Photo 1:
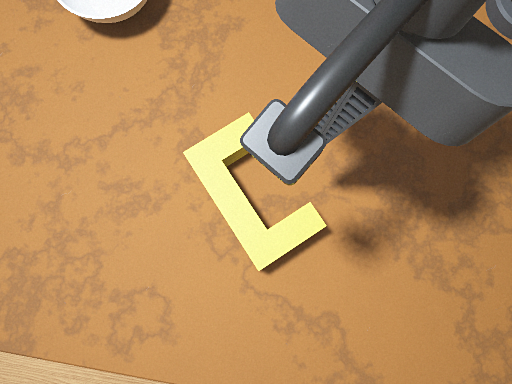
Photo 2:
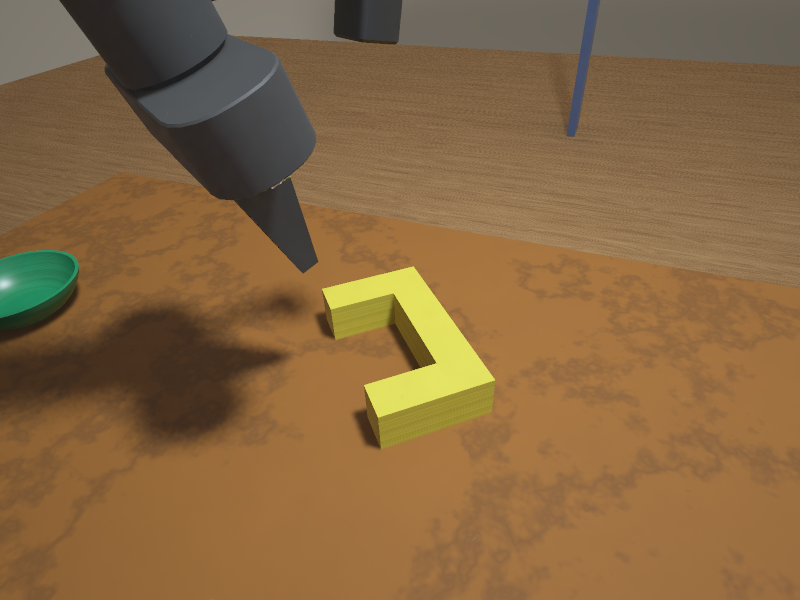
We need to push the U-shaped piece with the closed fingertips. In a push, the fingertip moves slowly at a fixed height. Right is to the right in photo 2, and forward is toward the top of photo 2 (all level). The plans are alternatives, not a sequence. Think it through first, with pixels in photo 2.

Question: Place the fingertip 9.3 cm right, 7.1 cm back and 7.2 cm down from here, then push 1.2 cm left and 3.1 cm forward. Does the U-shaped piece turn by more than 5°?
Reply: Center of mass: (410, 342)
Path: (467, 429) to (444, 390)
The line of the push goes through the center of mass.
That leaves almost no lever to turn it.
Answer: No

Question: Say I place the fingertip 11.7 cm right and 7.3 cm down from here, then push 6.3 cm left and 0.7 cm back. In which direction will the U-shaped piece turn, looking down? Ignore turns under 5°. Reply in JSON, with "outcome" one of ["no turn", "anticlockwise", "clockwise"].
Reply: Center of mass: (410, 342)
Path: (490, 346) to (399, 355)
Looking along the push, its line passes 1.8 cm left of the center of mass.
Pushing on the left turns it clockwise.
Answer: {"outcome": "clockwise"}
